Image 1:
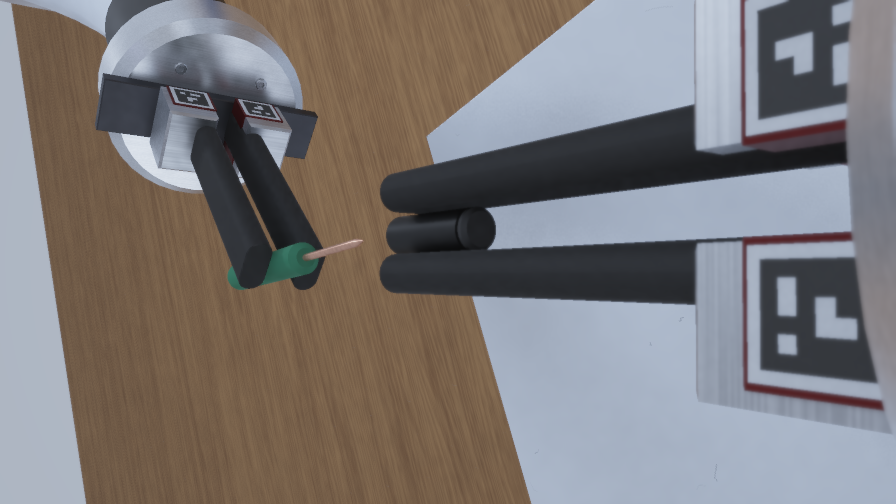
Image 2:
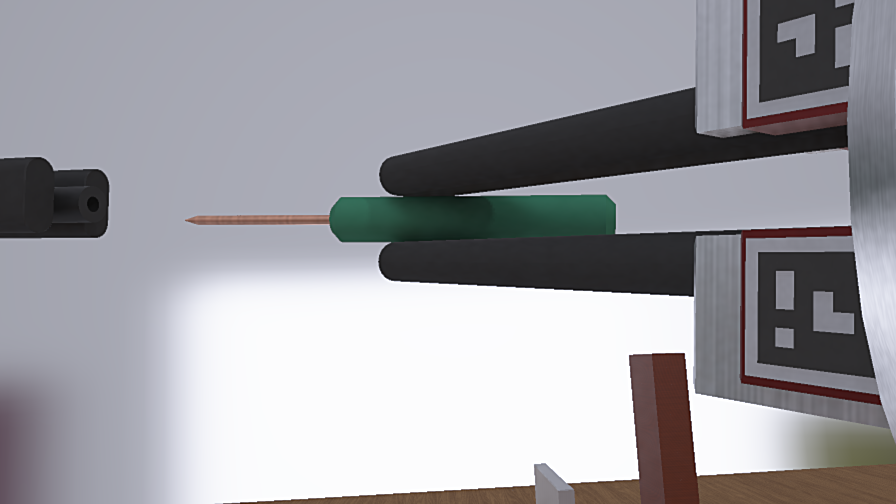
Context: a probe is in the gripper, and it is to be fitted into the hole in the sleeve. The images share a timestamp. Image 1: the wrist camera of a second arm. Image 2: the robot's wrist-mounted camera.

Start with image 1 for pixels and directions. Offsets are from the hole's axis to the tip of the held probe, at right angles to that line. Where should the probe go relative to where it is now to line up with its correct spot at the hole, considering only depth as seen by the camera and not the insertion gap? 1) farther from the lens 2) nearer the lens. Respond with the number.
2

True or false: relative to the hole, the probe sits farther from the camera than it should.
True

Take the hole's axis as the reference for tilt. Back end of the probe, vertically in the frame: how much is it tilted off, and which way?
5.7°, down

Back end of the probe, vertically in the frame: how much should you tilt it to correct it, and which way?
5.7°, up
